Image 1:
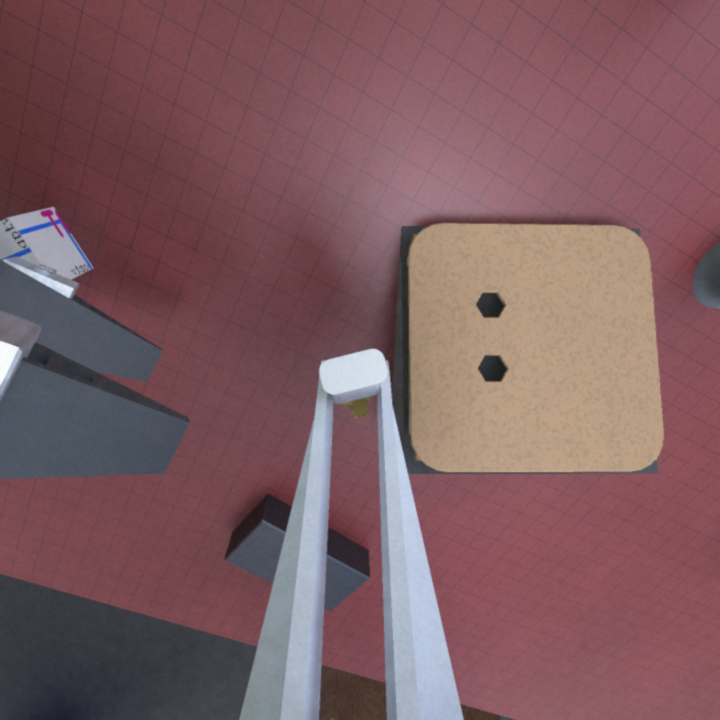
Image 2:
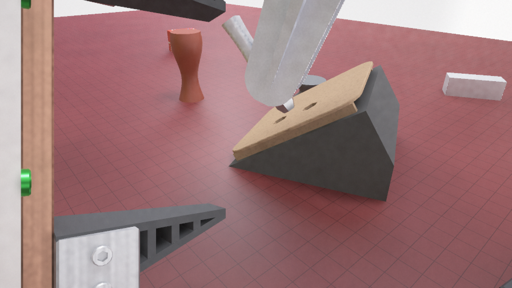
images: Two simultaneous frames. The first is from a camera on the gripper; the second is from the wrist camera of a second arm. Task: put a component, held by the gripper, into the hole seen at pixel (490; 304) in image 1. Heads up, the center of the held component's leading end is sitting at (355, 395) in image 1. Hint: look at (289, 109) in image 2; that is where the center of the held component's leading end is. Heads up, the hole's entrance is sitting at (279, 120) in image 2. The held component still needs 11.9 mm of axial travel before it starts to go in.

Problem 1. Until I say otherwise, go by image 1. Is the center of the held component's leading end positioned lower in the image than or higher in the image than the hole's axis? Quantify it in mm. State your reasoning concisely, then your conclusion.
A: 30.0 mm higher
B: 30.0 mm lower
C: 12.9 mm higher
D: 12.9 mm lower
Tip at (355, 395), hole at (490, 304)
Gap along the axis ≈ 11.9 mm
Pushed straight in, it lands at (355, 396)
Its miss has a component of 92.6 px down in the image
Scale that way ≈ 3.09 px/mm
Offset = 92.6 / 3.09 = 30.0 mm
=> B
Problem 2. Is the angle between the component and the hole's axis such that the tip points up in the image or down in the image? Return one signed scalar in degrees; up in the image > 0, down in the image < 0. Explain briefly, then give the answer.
Tip at (355, 395)
30 mm back along its center line: (354, 381)
If it were straight, that would be at (358, 389)
The difference has a component of 8.5 px up in the image
At about 4.48 px/mm, that's 8.5 / 4.48 = 1.9 mm
Its back end leans asin(1.9 / 30) = 4° that way, so its tip points down in the image
=> -4
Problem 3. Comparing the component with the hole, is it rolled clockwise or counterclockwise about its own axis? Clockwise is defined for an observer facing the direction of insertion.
Counterclockwise
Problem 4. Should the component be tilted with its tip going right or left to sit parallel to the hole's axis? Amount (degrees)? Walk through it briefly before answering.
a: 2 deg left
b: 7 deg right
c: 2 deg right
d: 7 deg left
Tip at (355, 395)
30 mm back along its center line: (354, 381)
If it were straight, that would be at (358, 389)
The difference has a component of 3.7 px left
At about 4.48 px/mm, that's 3.7 / 4.48 = 0.8 mm
Its back end leans asin(0.8 / 30) = 2° that way, so its tip points right
=> a
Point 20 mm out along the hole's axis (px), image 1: (513, 287)
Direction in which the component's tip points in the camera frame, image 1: [0.00, 0.18, 0.98]
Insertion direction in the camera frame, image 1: [-0.03, 0.12, 0.99]
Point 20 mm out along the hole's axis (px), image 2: (262, 91)
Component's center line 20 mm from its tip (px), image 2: (263, 70)
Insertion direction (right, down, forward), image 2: [0.50, 0.84, 0.21]
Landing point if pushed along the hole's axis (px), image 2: (302, 132)
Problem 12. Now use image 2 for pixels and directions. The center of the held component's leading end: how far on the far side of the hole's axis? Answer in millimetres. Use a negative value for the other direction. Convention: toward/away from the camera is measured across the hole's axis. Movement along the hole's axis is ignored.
-53.1
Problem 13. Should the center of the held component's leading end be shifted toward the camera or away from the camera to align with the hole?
Away
